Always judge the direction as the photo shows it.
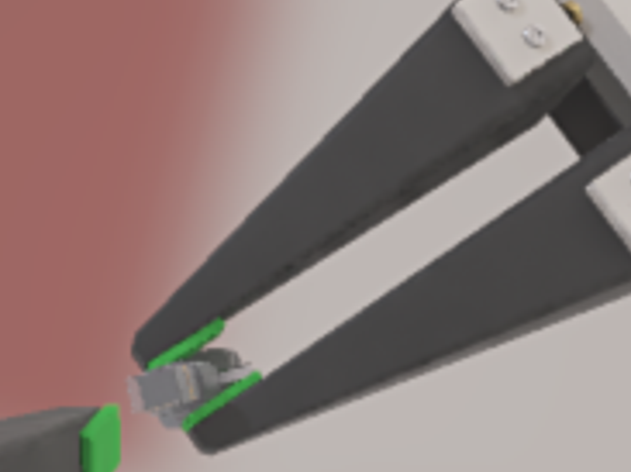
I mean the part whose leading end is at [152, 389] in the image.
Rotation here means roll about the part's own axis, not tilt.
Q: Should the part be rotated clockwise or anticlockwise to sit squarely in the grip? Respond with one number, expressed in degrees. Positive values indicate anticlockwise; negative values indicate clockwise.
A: 20
